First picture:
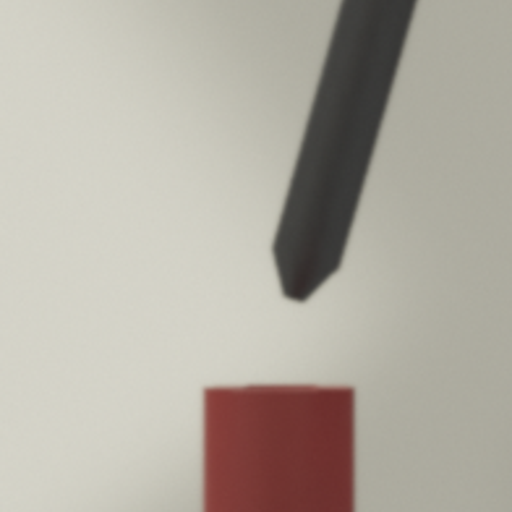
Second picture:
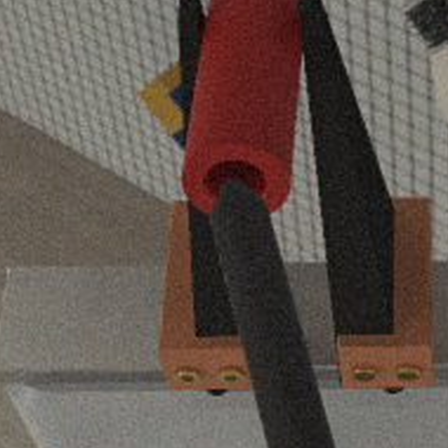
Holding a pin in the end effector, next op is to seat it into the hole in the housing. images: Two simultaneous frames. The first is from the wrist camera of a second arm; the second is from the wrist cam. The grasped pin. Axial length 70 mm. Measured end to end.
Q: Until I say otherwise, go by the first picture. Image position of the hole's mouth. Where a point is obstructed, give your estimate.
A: [278, 387]
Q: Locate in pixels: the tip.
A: [293, 299]
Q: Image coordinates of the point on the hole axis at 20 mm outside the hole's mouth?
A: [279, 181]
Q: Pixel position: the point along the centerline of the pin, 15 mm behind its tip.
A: [334, 157]
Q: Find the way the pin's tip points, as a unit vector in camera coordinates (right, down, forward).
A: [-0.28, 0.95, 0.13]
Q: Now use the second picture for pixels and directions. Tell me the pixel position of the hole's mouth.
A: [235, 183]
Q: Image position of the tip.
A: [231, 185]
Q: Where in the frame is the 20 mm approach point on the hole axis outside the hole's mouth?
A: [221, 296]
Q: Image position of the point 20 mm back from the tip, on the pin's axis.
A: [266, 315]
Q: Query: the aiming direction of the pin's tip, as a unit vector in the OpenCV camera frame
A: [-0.27, -0.75, 0.60]
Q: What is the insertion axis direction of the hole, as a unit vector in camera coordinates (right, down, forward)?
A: [0.01, -0.67, 0.74]
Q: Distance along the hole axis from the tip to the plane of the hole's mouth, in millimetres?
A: 9 mm
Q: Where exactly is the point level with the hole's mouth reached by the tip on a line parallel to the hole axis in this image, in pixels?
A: [237, 138]
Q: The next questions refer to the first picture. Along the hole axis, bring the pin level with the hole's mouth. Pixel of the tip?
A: [293, 383]
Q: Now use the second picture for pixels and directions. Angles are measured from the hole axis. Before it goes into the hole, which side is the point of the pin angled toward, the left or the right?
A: It's angled toward the left.
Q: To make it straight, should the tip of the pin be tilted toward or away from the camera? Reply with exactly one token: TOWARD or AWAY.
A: AWAY
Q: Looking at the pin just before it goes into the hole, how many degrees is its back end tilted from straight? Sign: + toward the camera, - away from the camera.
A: -6°
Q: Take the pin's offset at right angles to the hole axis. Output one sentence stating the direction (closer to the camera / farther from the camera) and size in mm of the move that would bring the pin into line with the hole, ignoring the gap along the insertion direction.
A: Move it 8 mm farther from the camera.
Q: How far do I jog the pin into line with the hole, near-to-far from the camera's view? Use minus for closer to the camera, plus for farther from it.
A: +8 mm
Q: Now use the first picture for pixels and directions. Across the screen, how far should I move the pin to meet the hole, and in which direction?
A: 1 mm to the left
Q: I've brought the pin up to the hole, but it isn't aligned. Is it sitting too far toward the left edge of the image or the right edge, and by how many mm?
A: The right edge, 1 mm
